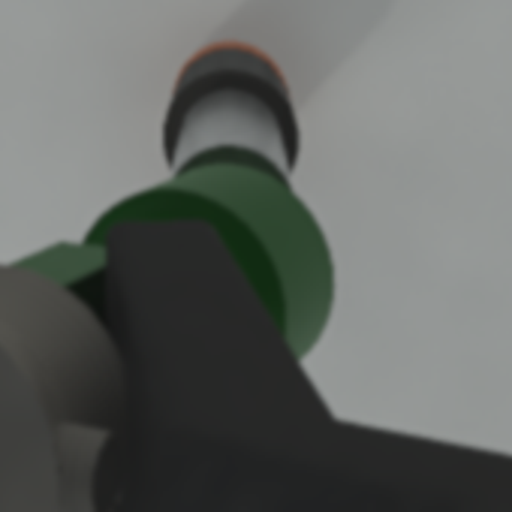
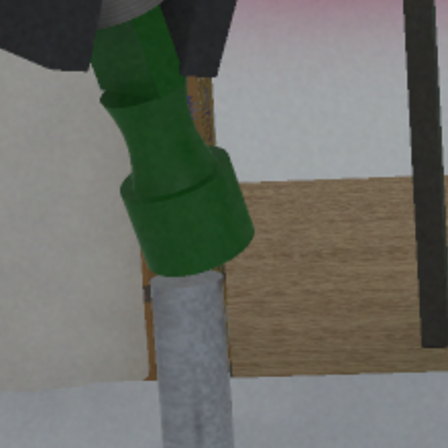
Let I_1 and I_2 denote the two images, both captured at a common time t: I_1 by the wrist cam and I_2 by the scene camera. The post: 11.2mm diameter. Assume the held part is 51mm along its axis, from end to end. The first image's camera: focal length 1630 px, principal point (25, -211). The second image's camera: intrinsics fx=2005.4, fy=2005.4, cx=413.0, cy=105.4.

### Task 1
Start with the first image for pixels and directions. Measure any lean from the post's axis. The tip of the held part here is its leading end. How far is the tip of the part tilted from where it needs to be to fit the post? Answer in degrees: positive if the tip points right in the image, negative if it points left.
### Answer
+19°
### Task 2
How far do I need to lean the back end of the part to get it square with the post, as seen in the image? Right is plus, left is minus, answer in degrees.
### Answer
19°
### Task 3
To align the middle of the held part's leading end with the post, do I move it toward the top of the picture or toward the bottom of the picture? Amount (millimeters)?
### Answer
up, 3.8 mm
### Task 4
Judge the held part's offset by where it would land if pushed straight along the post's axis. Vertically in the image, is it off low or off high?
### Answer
Low
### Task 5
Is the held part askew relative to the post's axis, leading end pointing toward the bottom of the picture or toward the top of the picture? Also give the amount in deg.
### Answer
0°
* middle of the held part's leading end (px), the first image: (232, 270)
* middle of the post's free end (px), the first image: (230, 211)
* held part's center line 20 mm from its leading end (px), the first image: (139, 327)
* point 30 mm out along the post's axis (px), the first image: (229, 290)
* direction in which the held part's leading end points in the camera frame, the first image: [0.44, 0.06, 0.89]
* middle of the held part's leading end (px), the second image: (201, 247)
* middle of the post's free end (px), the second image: (186, 278)
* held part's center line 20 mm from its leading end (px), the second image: (160, 133)
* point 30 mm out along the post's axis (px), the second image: (172, 86)
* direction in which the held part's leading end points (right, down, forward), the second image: [0.26, 0.88, 0.40]
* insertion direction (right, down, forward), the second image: [0.05, 0.98, 0.17]
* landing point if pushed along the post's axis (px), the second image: (203, 281)
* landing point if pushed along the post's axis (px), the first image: (232, 257)
